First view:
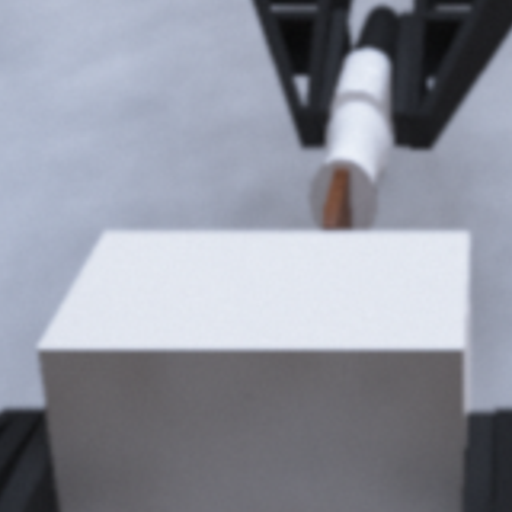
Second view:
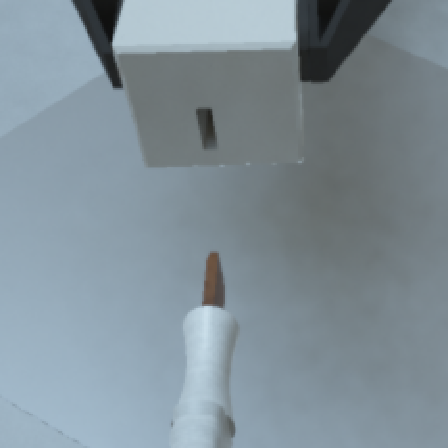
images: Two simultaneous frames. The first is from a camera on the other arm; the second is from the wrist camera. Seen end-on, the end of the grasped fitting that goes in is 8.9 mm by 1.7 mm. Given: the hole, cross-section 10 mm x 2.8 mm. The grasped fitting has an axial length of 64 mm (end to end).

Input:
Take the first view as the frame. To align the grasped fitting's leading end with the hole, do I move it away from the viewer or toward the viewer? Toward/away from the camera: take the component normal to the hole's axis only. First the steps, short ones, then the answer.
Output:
The first view: tip at [330, 254], hole at [322, 408]
The second view: tip at [216, 265], hole at [207, 130]
Let g be the gap along the axis, d the offset away from the first view's camera, and s the offset to the right in the first view
s ≈ -2.5 mm
In the first view it looks 15.6 mm out along the axis: 0.62 g - 0.78 d - 0.01 s = 15.6
In the second view it looks 20.7 mm out along the axis: 0.66 g + 0.67 d + 0.33 s = 20.7
Solving: g = 29.3 mm, d = 3.3 mm
=> toward
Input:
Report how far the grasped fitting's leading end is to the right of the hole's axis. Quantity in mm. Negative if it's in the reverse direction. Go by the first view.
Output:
-2.5
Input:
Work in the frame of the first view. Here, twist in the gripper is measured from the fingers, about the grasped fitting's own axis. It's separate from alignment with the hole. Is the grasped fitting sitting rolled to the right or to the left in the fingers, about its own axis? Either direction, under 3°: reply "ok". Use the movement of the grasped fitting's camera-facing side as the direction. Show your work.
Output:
Across its tip, its midline runs from [324, 254] to [336, 254]
Square in the fingers, that would run from [324, 254] to [336, 254]
So it's rolled about 0°
=> ok
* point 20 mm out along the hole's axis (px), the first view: [349, 280]
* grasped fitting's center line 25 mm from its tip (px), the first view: [356, 150]
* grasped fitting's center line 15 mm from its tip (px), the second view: [210, 348]
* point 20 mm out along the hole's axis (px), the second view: [198, 212]
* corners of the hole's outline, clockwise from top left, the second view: [195, 108], [211, 108], [219, 150], [203, 150]
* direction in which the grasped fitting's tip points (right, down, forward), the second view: [-0.07, -0.73, 0.68]
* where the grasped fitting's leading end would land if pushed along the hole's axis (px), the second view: [227, 140]
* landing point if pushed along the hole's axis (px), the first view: [286, 433]
